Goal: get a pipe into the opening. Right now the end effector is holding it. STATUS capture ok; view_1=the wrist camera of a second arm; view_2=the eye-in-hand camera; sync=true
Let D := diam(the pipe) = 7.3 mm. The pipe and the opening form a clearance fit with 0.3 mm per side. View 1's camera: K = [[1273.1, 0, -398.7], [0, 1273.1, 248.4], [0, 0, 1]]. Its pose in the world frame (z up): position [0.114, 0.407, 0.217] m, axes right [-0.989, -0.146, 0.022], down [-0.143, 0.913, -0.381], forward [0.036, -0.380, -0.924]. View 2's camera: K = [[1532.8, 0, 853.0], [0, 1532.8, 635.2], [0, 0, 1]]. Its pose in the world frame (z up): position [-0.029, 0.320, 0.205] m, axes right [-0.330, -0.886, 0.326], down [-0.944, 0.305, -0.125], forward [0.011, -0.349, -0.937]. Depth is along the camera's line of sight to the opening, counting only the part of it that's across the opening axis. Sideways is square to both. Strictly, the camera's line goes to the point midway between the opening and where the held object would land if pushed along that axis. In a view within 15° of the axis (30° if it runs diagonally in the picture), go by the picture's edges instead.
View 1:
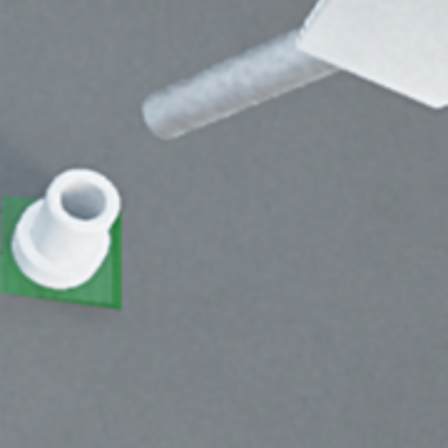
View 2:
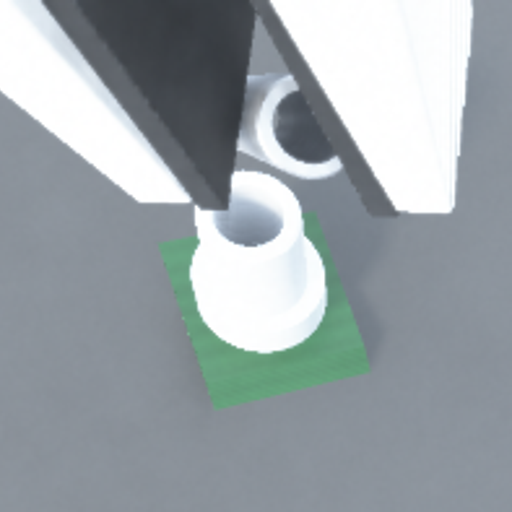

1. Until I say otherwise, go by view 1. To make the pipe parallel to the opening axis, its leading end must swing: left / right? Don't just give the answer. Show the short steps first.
Leading end at x=160, y=116
20 mm back along its center line: x=281, y=64
If it were straight, that would be at x=204, y=44
The difference has a component of 78.7 px right
At about 7.84 px/mm, that's 78.7 / 7.84 = 10.0 mm
Its rear end leans asin(10.0 / 20) = 30° that way, so its leading end points left
Answer: right
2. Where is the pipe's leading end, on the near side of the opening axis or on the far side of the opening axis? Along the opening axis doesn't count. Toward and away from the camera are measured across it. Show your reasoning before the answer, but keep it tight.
View 1: leading end at x=160, y=116, opening at x=83, y=199
View 2: leading end at x=251, y=114, opening at x=248, y=214
Let g be the gap along the axis, d the offset away from view 1's camera, and s the offset to the right in view 1
s ≈ 3.7 mm
In view 1 it looks 15.9 mm out along the axis: 0.48 g + 0.87 d - 0.01 s = 15.9
In view 2 it looks 9.4 mm out along the axis: 0.48 g - 0.25 d - 0.84 s = 9.4
Solving: g = 27.7 mm, d = 3.1 mm
Answer: far side
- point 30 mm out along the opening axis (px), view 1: x=132, y=112
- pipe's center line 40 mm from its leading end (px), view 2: x=298, y=124
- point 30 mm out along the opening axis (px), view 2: x=222, y=60
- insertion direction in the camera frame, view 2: [-0.28, 0.24, 0.93]
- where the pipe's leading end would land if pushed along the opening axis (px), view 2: x=270, y=248
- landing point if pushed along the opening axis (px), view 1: x=112, y=196
